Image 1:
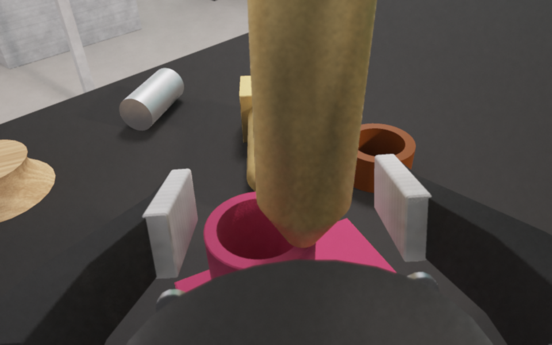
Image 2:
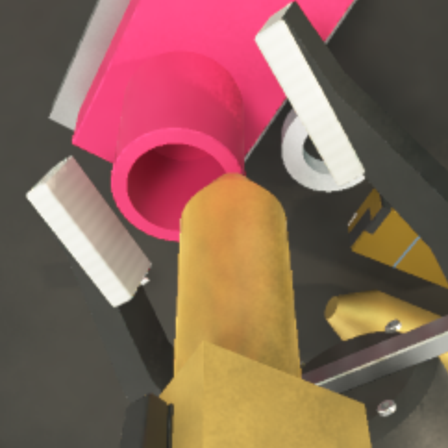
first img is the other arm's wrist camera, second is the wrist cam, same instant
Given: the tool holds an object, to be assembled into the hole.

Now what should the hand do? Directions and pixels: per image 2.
Shift the object 14 mm left and 2 mm away from the camera. Then push it straight in.
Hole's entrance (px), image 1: (259, 226)
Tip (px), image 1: (302, 235)
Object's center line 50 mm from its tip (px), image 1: (308, 78)
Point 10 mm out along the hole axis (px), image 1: (258, 202)
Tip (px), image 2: (232, 188)
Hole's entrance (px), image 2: (178, 189)
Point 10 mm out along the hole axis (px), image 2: (176, 213)
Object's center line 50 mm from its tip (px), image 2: (235, 326)
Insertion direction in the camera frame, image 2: [0.00, -0.79, 0.61]
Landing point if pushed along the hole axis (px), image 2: (232, 183)
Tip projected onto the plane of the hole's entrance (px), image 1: (301, 240)
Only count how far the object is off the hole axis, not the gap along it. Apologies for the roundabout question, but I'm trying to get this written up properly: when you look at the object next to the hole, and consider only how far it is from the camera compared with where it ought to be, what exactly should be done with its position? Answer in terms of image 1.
Move it farther from the camera
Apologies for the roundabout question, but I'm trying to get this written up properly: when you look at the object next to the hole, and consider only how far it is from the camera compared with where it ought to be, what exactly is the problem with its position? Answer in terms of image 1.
It's too close to the camera
